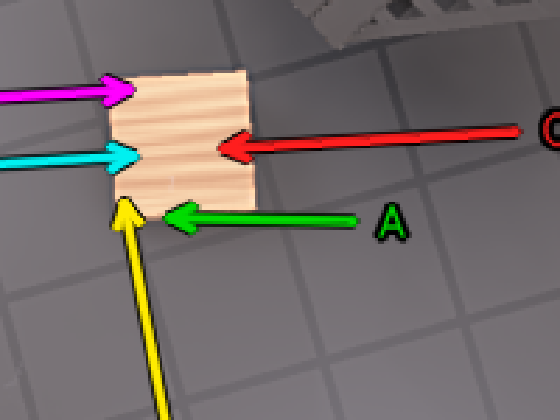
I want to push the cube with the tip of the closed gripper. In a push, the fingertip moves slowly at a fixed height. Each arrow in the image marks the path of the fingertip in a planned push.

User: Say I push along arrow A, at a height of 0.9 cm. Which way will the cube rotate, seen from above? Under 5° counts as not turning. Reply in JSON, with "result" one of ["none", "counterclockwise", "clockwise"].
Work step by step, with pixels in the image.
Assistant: The push goes from (353, 221) to (170, 217).
In the image, it goes mostly left.
The center of mass is at (178, 151).
The push's line passes below the center of mass.
Pushing left, below the center of mass, turns it clockwise.
Answer: {"result": "clockwise"}
